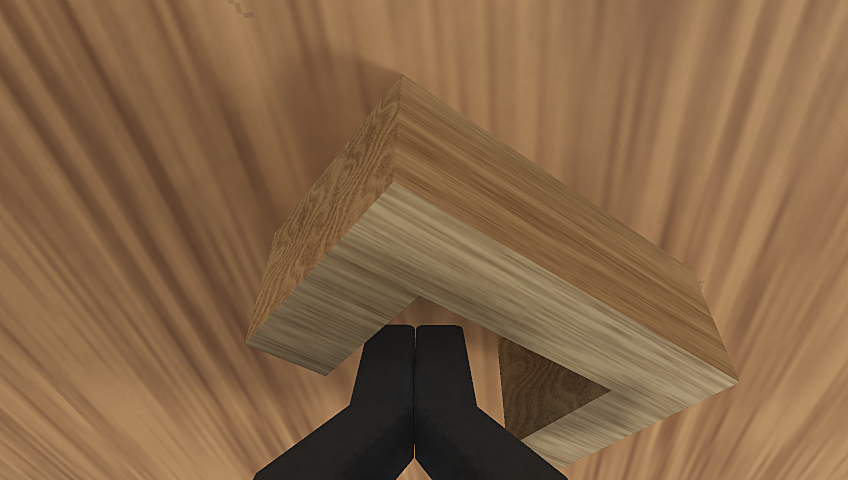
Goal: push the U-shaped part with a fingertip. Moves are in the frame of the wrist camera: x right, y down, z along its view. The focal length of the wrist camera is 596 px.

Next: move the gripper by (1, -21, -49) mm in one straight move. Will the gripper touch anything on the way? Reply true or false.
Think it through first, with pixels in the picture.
Path of the gripper's tip: (415, 358) to (415, 267)
Height above the table: 13 mm to 33 mm
After 7 mm, a finger hits the U-shaped part at (291, 438).
Answer: true

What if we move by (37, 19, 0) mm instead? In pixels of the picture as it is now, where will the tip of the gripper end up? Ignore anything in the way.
(593, 450)

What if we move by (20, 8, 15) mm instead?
(500, 379)

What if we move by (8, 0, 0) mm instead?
(452, 358)
